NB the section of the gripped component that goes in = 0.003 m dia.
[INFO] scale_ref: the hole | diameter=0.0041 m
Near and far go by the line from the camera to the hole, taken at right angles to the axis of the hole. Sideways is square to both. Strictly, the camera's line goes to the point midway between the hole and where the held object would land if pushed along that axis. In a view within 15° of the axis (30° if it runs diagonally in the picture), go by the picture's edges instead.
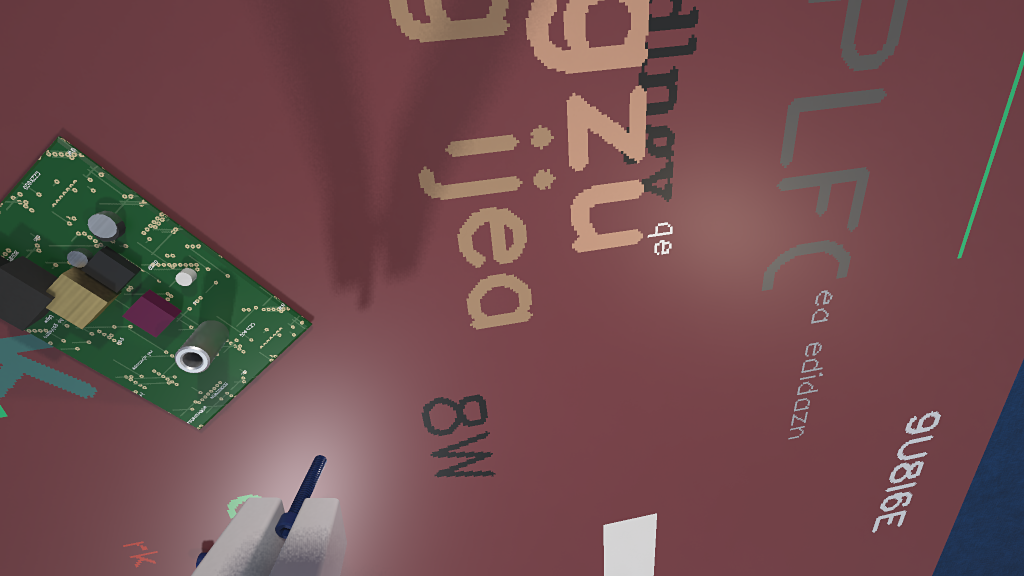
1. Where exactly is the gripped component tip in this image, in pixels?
(320, 459)
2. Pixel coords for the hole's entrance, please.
(191, 360)
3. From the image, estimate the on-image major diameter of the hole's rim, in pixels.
20 px
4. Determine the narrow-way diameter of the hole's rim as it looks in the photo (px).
15 px
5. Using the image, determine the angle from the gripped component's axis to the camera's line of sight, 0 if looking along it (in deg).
48.2°
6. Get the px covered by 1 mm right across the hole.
4.9
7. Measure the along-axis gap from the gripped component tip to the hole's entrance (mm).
10.2 mm
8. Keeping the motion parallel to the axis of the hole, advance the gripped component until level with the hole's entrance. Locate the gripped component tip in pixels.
(328, 429)
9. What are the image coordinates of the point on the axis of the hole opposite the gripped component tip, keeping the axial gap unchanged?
(170, 388)
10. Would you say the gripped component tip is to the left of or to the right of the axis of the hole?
Right
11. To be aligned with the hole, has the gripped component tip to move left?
Yes
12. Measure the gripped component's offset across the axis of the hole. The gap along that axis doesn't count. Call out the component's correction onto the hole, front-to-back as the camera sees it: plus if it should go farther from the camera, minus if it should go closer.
-7.5 mm
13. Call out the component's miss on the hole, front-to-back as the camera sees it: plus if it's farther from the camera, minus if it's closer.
+7.5 mm
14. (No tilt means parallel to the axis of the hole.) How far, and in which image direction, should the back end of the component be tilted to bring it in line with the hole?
8.4° to the right
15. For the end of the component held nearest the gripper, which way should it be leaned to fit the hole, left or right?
right
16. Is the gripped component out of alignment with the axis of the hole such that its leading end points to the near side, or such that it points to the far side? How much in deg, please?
Near side, 5.0°
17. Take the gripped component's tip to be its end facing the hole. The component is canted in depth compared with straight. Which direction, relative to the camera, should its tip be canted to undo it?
Away from the camera
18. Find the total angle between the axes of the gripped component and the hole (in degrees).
9.7°
